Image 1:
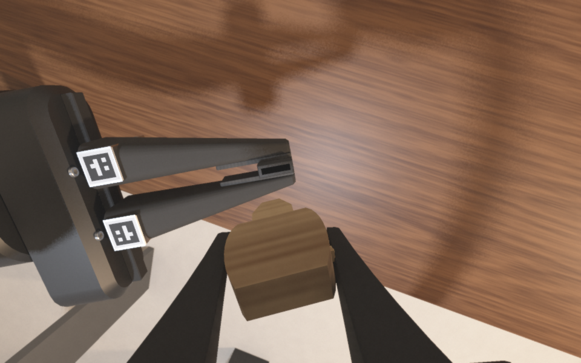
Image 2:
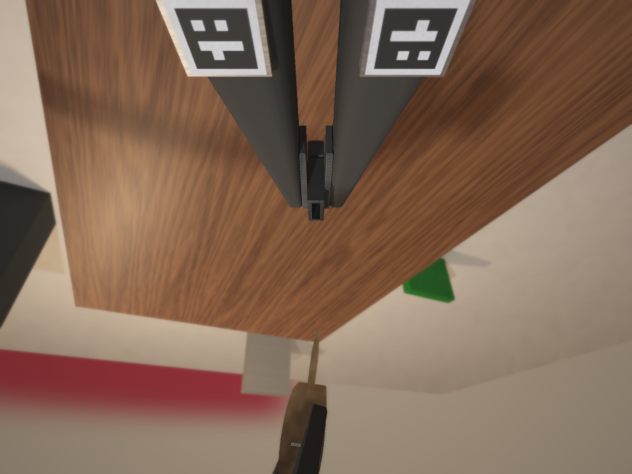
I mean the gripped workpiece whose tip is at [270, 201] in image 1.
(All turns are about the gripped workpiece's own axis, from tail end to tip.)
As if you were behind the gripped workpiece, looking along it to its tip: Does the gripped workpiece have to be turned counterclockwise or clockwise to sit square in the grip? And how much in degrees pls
clockwise, 10.4 deg
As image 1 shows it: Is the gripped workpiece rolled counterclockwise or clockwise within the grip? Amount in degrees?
counterclockwise, 10.4 deg
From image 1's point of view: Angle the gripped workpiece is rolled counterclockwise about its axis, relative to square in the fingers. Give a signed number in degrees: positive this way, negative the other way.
10.4
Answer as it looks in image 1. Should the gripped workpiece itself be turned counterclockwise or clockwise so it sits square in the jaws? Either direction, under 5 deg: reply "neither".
clockwise
